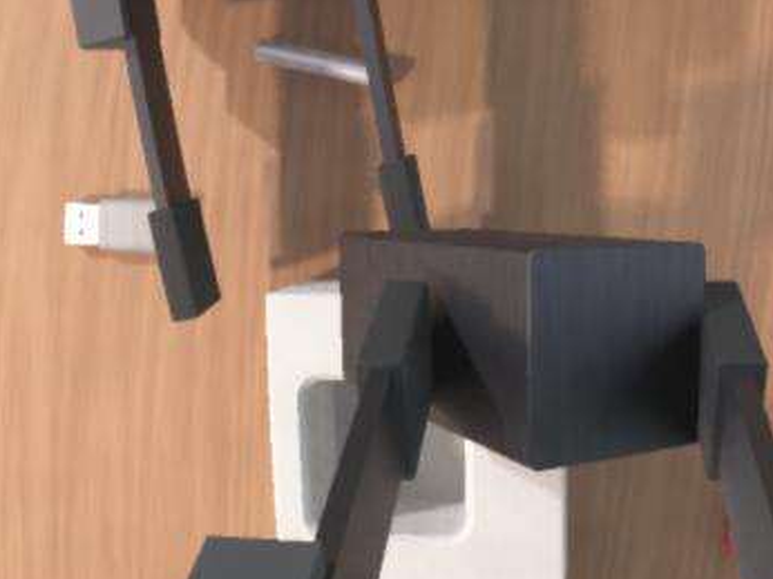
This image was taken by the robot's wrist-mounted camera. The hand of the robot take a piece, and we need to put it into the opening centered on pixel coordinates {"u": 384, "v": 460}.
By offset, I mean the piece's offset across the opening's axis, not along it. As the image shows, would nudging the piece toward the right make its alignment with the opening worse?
Yes
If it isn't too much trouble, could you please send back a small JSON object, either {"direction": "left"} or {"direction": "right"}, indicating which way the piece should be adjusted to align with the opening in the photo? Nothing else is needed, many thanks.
{"direction": "left"}
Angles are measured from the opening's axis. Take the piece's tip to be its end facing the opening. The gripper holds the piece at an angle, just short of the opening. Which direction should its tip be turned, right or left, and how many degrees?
Right, 32 degrees
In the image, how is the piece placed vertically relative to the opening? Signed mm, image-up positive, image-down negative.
+42 mm
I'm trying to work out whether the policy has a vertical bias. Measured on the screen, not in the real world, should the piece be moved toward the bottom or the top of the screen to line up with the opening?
Bottom
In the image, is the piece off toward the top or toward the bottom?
Top
